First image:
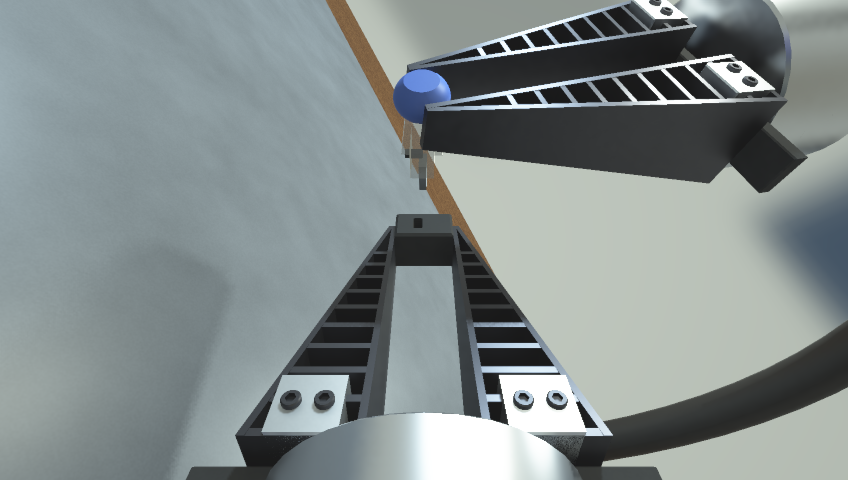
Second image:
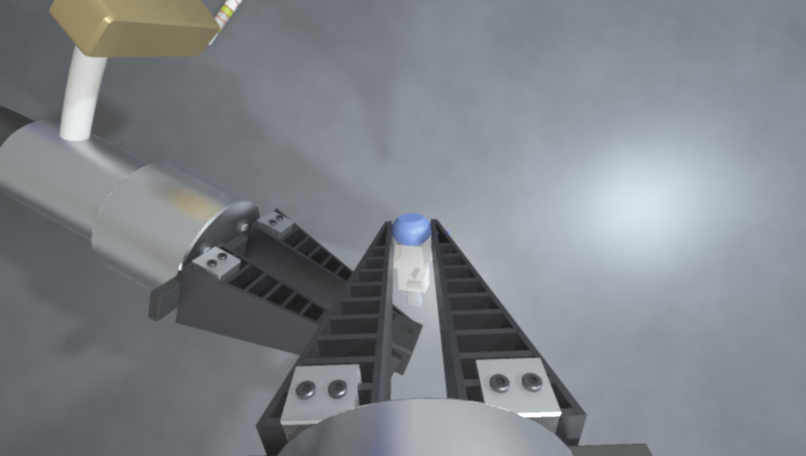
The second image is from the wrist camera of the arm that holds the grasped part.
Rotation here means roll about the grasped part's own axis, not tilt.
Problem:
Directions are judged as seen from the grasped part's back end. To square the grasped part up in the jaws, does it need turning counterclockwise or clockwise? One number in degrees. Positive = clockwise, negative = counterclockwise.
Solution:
-18

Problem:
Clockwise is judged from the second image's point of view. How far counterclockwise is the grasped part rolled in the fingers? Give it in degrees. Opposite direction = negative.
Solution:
-18

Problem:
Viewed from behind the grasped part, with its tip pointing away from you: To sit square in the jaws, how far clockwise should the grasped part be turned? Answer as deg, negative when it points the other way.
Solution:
-18

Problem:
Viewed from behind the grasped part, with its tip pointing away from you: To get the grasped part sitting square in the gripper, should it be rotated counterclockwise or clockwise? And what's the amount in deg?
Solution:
counterclockwise, 18 degrees
